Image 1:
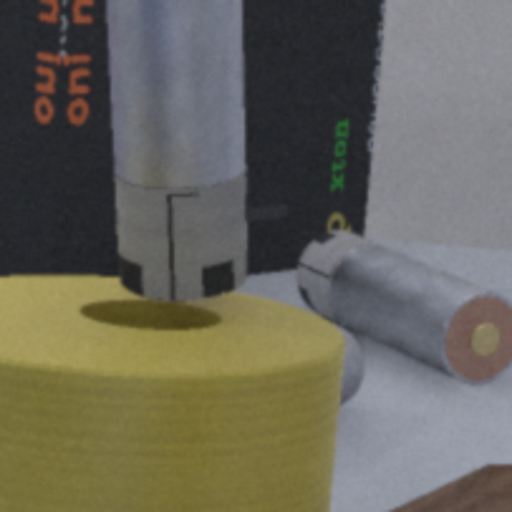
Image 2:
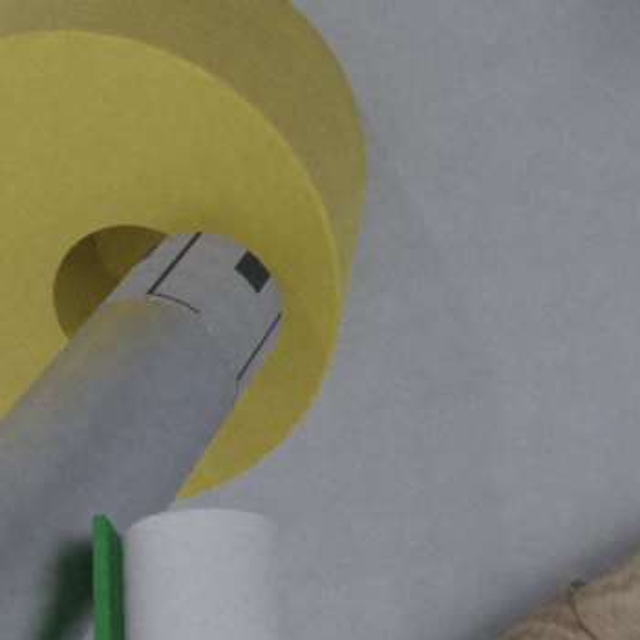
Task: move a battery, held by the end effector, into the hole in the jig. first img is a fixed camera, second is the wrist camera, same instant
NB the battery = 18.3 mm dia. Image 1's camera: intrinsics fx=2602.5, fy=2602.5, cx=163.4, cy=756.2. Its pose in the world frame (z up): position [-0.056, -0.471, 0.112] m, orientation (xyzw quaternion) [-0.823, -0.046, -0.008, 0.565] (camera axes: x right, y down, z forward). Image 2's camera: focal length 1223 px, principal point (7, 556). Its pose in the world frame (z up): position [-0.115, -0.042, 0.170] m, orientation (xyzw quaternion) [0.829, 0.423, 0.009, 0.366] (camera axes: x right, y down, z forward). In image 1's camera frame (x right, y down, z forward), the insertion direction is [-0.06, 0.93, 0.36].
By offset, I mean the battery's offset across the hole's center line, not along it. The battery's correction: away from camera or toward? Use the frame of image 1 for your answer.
Toward the camera.

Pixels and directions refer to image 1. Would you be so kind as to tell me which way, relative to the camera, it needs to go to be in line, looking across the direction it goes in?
Toward the camera

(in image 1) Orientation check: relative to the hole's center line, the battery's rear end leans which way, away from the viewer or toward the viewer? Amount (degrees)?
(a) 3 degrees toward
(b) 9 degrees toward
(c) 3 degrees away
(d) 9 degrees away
b

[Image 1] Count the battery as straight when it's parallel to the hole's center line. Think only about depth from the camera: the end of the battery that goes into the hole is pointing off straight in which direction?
Away from the camera

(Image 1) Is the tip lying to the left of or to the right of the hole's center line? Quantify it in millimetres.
Right, 4 mm

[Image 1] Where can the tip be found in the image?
(183, 280)

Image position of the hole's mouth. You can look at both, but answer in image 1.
(150, 314)

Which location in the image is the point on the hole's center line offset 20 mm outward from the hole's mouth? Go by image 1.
(160, 170)

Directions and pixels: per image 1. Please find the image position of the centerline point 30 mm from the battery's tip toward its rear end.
(176, 71)

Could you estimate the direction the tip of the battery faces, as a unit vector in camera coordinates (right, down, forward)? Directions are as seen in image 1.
[0.04, 0.87, 0.50]

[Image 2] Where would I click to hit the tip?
(206, 304)

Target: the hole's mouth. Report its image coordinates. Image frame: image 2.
(132, 303)

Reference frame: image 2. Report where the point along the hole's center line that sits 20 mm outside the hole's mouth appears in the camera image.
(92, 388)

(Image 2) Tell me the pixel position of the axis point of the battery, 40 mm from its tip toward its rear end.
(57, 500)

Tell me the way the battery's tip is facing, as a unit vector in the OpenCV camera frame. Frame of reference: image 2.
[0.46, -0.60, 0.66]

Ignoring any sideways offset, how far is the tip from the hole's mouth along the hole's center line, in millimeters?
3 mm

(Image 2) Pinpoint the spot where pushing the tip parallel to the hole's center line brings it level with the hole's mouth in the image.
(211, 291)

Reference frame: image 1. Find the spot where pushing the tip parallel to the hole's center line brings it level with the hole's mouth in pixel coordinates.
(182, 304)

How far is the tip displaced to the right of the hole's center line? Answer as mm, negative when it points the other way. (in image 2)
8

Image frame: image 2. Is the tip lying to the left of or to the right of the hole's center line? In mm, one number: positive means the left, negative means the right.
-8

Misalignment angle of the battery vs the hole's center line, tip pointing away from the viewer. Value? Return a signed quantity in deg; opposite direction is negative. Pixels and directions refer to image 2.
-5
